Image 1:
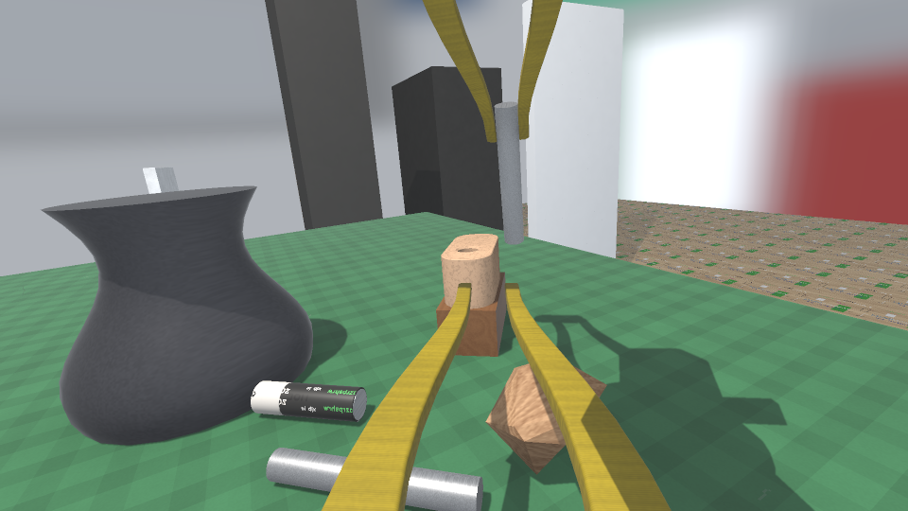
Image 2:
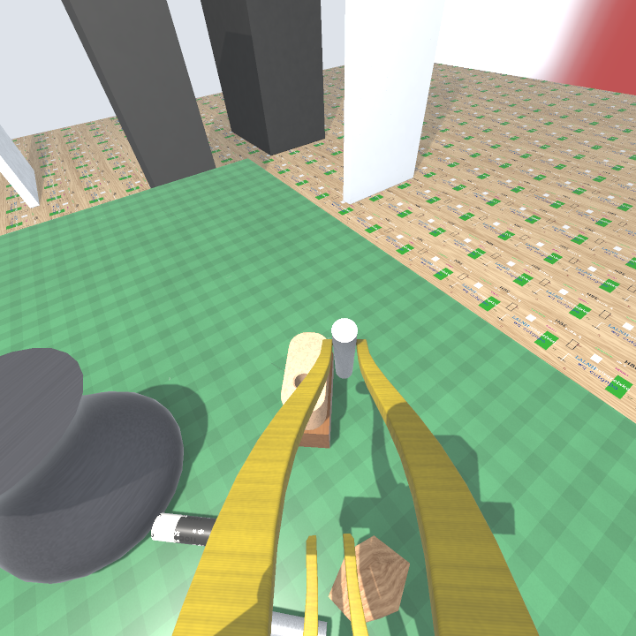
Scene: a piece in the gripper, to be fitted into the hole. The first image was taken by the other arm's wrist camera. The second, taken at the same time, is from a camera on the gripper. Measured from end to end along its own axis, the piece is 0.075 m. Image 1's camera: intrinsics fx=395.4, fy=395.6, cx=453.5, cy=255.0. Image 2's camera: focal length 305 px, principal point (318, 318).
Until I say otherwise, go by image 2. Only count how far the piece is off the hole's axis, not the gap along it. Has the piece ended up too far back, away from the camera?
Yes
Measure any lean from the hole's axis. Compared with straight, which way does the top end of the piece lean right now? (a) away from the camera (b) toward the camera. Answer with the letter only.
b
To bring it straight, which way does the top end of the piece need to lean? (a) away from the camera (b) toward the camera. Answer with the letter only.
a
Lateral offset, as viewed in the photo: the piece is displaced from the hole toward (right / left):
Right
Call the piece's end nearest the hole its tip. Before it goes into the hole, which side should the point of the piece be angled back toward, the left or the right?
It should be angled back toward the left.
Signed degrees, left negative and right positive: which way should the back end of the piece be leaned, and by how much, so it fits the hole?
+2°
